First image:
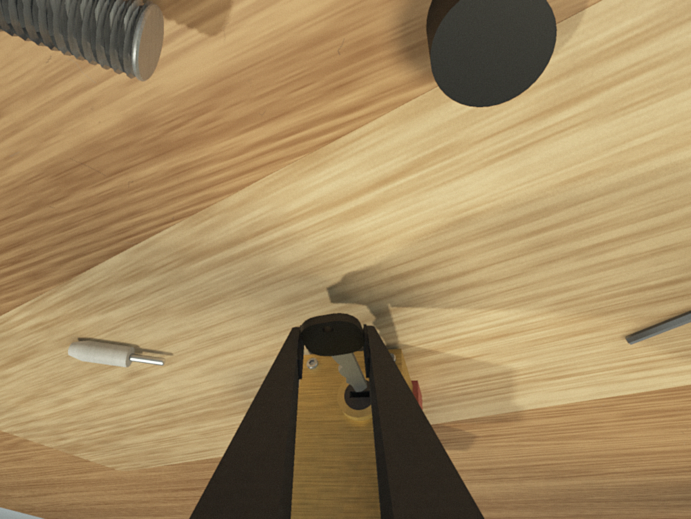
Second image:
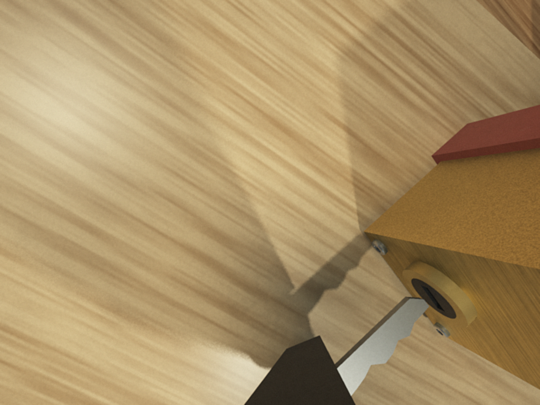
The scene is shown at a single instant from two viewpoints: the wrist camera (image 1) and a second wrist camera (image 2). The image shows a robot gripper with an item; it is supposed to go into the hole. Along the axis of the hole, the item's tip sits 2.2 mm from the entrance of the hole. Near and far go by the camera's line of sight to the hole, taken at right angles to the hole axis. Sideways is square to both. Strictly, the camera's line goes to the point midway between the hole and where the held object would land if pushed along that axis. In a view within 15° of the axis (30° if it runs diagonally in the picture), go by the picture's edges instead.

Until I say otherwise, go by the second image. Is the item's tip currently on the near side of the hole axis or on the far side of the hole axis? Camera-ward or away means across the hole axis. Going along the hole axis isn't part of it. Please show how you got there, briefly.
The second image: tip at (423, 301), hole at (432, 298)
The first image: tip at (358, 389), hole at (359, 394)
Let g be the gap along the axis, d the offset away from the second image's camera, and s the offset downward in the second image
s ≈ -0.9 mm
In the second image it looks 2.4 mm out along the axis: 0.95 g + 0.3 d = 2.4
In the first image it looks 2.1 mm out along the axis: 0.47 g + 0.87 d - 0.14 s = 2.1
Solving: g = 2.2 mm, d = 1.1 mm
Answer: far side
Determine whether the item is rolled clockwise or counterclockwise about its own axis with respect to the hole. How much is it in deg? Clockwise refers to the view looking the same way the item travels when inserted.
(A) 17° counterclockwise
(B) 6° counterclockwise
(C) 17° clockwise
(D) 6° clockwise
B
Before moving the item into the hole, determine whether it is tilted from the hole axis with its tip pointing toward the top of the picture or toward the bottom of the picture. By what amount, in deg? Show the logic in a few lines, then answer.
Tip at (423, 301)
30 mm back along its center line: (347, 375)
If it were straight, that would be at (348, 376)
The difference has a component of 1.0 px toward the top of the picture
At about 4.17 px/mm, that's 1.0 / 4.17 = 0.2 mm
Its rear end leans asin(0.2 / 30) = 0° that way
Answer: 0°
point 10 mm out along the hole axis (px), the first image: (354, 384)
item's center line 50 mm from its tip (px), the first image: (328, 327)
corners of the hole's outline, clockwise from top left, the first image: (350, 391), (369, 390), (369, 397), (349, 397)
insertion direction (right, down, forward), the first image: [0.25, 0.66, 0.71]
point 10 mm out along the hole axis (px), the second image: (408, 322)
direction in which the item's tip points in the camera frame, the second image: [0.76, -0.63, 0.15]
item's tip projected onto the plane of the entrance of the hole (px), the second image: (429, 296)
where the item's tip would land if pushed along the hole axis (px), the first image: (360, 391)
